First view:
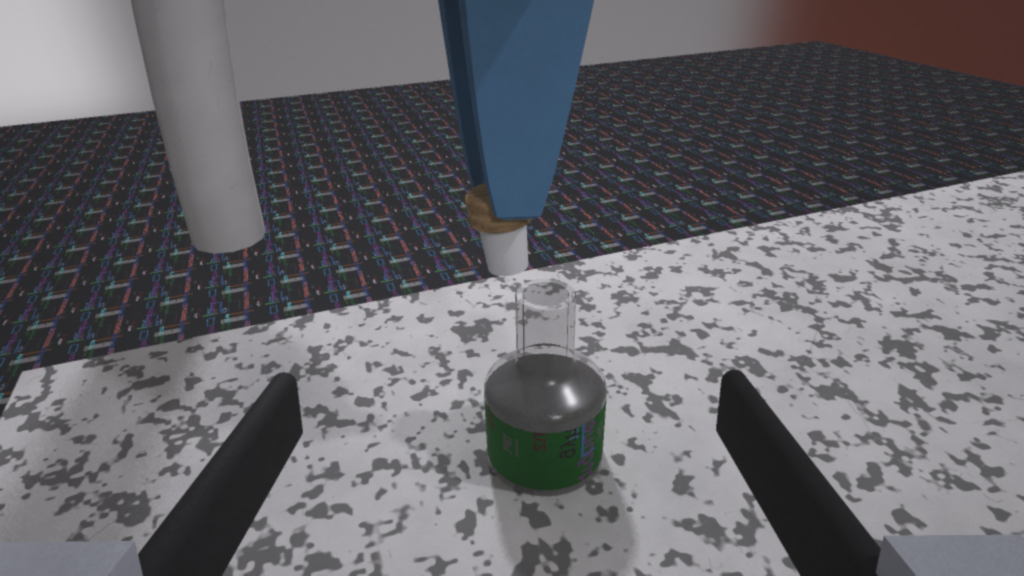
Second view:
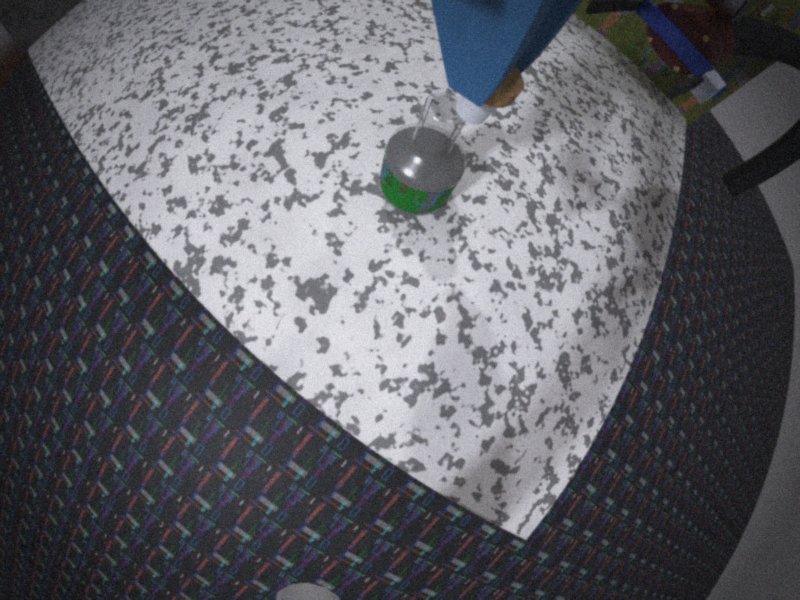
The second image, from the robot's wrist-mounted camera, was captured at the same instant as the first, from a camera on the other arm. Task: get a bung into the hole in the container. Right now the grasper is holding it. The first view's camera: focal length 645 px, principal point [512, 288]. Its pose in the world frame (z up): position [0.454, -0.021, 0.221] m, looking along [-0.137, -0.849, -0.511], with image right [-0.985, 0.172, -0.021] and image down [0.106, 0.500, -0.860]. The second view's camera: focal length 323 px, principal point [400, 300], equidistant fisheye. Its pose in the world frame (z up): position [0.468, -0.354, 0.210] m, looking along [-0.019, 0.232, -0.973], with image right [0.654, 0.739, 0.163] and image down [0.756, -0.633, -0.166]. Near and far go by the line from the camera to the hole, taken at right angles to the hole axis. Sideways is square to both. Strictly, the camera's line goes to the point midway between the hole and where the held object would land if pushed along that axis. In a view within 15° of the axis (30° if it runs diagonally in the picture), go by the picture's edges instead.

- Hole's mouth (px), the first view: [545, 293]
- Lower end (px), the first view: [508, 266]
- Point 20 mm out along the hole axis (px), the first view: [545, 249]
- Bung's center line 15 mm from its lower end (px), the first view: [503, 231]
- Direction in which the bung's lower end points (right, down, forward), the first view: [0.12, 0.86, 0.49]
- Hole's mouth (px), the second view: [447, 107]
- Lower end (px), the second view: [471, 111]
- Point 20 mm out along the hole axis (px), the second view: [458, 81]
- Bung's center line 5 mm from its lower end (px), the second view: [475, 105]
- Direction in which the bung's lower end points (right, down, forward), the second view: [-0.20, 0.07, 0.98]
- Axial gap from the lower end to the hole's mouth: 12.6 mm
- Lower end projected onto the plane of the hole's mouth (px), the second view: [462, 126]
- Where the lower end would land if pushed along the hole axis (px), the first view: [509, 293]
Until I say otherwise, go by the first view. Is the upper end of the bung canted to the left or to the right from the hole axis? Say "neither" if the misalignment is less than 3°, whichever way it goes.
Left
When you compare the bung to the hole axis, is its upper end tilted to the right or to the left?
Left
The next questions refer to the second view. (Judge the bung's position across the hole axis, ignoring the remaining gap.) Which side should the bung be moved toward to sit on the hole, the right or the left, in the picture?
left
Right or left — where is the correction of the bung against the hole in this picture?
Left
